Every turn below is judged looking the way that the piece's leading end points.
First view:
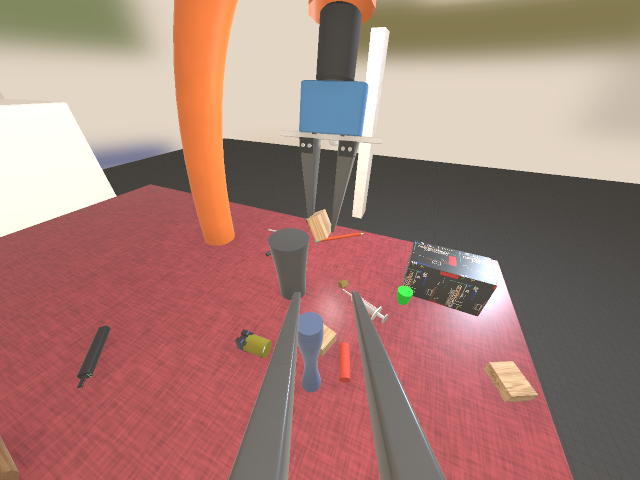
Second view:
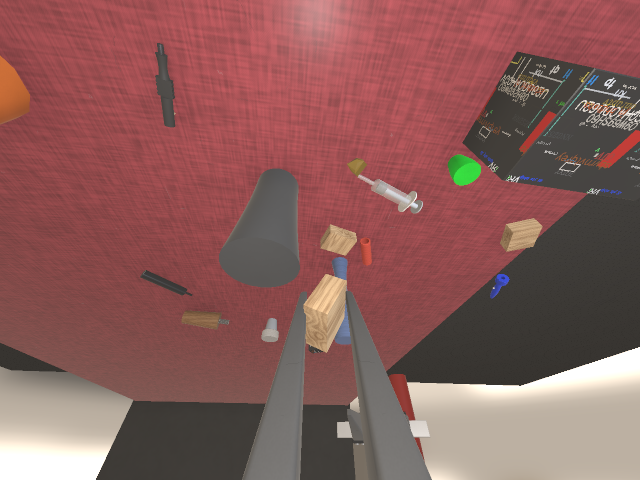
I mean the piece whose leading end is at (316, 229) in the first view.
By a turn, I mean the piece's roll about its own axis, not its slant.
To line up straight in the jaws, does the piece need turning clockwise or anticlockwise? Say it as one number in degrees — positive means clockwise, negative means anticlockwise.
-27

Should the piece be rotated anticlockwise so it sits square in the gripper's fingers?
Yes
